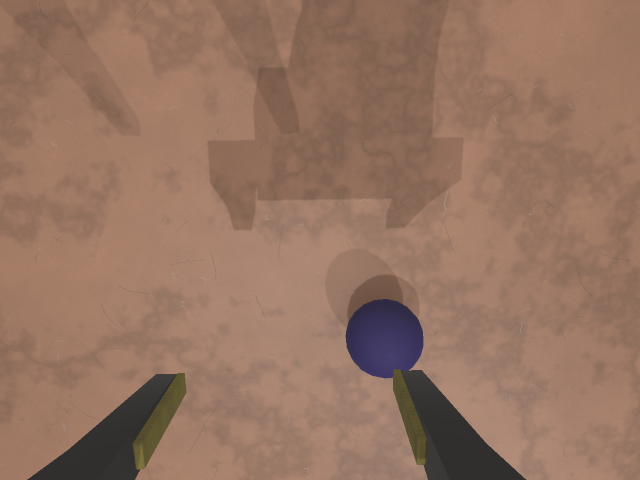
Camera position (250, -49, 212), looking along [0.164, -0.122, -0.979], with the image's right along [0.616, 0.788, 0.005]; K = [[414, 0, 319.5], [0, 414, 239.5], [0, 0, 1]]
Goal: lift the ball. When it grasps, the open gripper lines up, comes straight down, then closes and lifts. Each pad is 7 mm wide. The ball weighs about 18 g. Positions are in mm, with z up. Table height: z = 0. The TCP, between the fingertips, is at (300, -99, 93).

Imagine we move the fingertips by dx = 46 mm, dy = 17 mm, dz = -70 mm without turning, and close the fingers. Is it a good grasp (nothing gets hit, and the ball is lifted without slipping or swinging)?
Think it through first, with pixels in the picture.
Open fingertips: (319, 352) and (450, 350)
Their height above the table: 23 mm
Way in: clear.
The fingers overlap it by 15 mm from their tips.
Width at the pads: 36 mm
Once gripped, the pads press on it about 15° from head-on.
Weight: about 18 g
Center of mass: (384, 337), 6 mm horizontally from the middle of where it's gripped
The pads can hold that.
Answer: Yes
